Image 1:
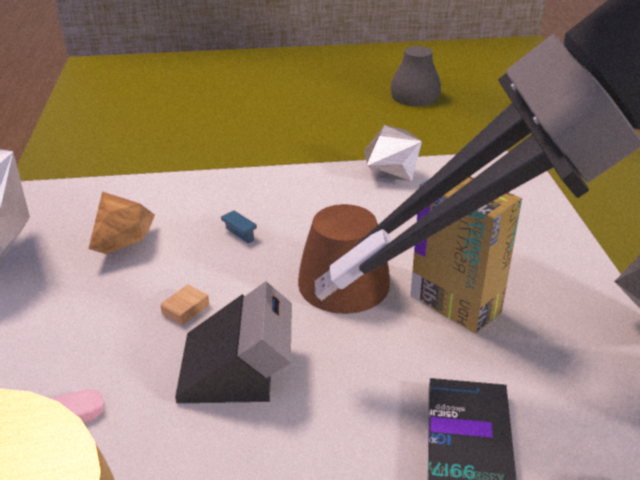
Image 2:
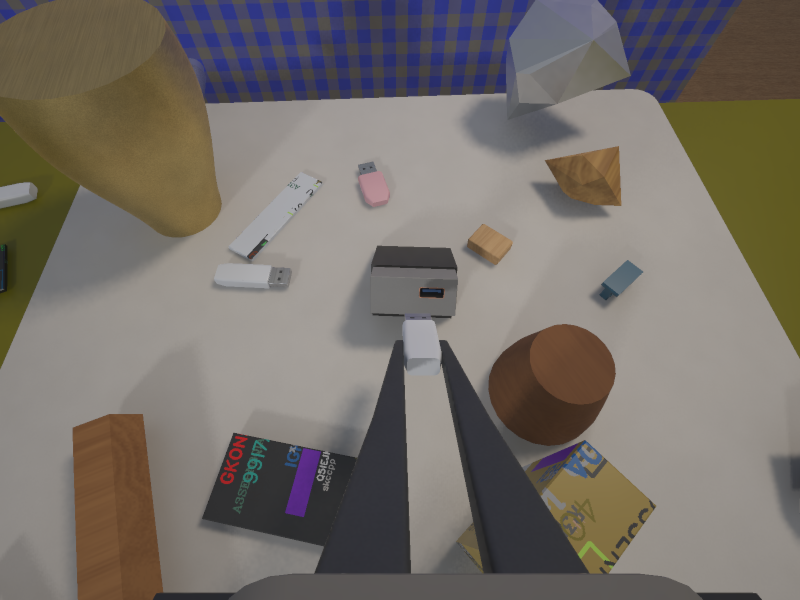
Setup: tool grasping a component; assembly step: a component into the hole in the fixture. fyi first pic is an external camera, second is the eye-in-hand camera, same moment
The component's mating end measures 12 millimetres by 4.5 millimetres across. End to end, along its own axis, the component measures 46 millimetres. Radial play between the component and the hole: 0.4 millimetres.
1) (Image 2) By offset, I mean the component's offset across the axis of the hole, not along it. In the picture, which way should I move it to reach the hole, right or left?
right

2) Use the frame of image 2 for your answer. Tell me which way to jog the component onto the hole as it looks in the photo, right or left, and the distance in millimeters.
Right, 8 millimeters

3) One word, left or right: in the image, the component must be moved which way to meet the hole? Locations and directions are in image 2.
right

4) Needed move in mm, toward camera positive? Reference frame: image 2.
1 mm

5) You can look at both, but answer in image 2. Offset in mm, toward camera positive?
-1 mm

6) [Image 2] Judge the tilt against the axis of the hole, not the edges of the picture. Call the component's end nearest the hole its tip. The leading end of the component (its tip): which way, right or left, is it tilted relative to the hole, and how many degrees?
Left, 2°

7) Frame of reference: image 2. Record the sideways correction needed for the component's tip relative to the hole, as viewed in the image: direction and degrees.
Right, 2°

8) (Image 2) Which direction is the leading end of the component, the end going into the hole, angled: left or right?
left
